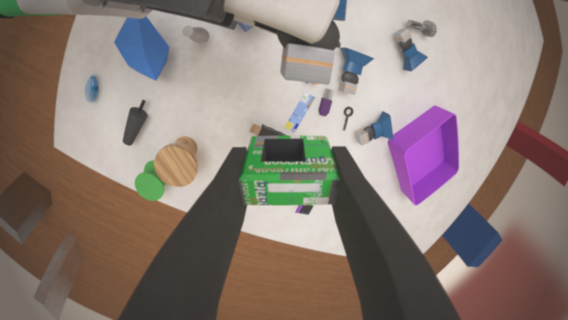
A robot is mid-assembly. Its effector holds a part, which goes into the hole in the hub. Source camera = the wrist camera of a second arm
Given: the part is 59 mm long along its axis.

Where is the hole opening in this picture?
(283, 149)

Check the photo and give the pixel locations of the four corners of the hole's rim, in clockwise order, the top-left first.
(264, 138), (303, 138), (306, 161), (260, 161)

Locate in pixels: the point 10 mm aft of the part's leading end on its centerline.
(306, 56)

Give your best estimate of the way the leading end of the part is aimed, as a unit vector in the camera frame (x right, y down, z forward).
[-0.11, 0.86, 0.50]

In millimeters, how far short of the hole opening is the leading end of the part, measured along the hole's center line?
28.9 mm

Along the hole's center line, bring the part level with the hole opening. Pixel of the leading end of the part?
(301, 135)

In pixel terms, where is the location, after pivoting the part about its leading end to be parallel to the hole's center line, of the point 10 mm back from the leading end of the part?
(303, 56)

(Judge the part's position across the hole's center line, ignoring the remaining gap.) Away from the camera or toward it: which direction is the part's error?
Away from the camera.

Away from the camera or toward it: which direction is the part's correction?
Toward the camera.

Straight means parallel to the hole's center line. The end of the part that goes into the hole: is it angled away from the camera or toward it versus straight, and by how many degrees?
Toward the camera, 6°

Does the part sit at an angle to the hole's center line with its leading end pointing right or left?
left

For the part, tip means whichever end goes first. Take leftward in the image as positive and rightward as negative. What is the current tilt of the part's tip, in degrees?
7°

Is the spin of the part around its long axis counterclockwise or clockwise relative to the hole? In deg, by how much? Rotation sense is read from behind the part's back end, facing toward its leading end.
counterclockwise, 7°
